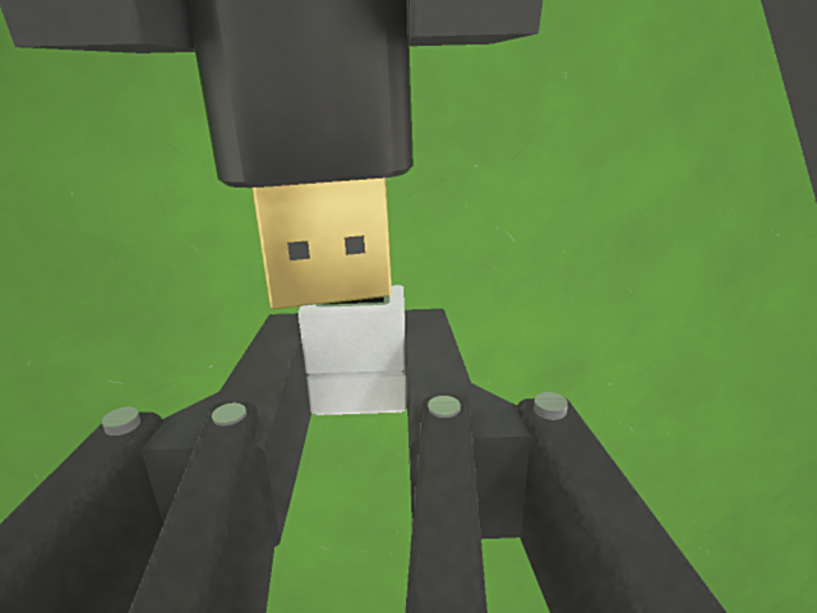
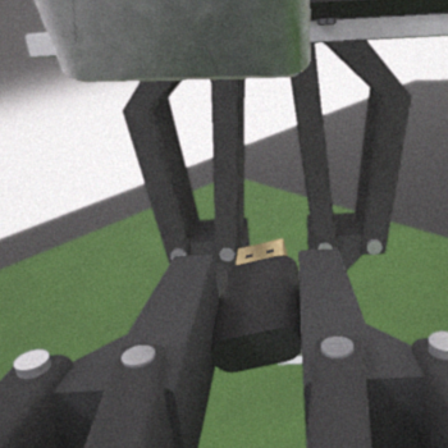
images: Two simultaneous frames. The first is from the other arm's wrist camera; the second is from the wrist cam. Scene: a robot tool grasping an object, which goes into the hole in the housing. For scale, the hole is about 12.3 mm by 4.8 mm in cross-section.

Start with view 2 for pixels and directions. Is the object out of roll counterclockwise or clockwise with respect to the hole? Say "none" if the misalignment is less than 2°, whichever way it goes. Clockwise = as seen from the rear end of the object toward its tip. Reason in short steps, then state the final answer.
Across its tip, its midline runs from [240, 256] to [285, 245]
Matched to the hole, that would run from [239, 252] to [285, 249]
So it's rolled about 11° counterclockwise
So: counterclockwise
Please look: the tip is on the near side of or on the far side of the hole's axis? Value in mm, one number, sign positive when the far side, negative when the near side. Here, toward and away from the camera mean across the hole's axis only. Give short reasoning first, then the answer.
View 2: tip at [262, 251], hole at [282, 348]
View 1: tip at [331, 295], hole at [353, 299]
Let g be the gap along the axis, d the offset away from view 2's camera, and s the offset to the right in view 2
s ≈ -7.2 mm
In view 2 it looks -24.6 mm out along the axis: 0.59 g + 0.81 d + 0.03 s = -24.6
In view 1 it looks 0.5 mm out along the axis: 0.92 g + 0.39 d + 0.08 s = 0.5
Solving: g = 20.2 mm, d = -44.8 mm
So: -44.8
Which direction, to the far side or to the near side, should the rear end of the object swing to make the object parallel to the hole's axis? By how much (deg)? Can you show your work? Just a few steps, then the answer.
Tip at [262, 251]
30 mm back along its center line: [258, 317]
If it were straight, that would be at [255, 313]
The difference has a component of 4.1 px to the far side
At about 4.13 px/mm, that's 4.1 / 4.13 = 1.0 mm
Its rear end leans asin(1.0 / 30) = 2° that way, so its tip points to the near side
So: 2° to the near side
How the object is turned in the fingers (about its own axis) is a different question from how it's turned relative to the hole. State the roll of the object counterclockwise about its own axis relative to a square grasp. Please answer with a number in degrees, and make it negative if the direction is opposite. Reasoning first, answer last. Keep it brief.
Across its tip, its midline runs from [240, 256] to [285, 245]
Square in the fingers, that would run from [239, 252] to [285, 249]
So it's rolled about 11° counterclockwise
So: 11
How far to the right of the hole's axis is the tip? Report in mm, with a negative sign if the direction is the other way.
-7.2
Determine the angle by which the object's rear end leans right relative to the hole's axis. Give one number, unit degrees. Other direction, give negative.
1
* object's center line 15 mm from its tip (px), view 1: [315, 143]
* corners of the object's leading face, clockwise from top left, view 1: [271, 294], [384, 281], [392, 296], [270, 310]
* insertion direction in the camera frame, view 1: [0.02, 0.91, 0.42]
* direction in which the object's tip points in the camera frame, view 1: [0.04, 0.92, 0.39]
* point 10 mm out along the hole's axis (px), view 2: [282, 367]
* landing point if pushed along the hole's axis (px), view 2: [265, 221]
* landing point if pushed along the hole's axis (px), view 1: [345, 452]
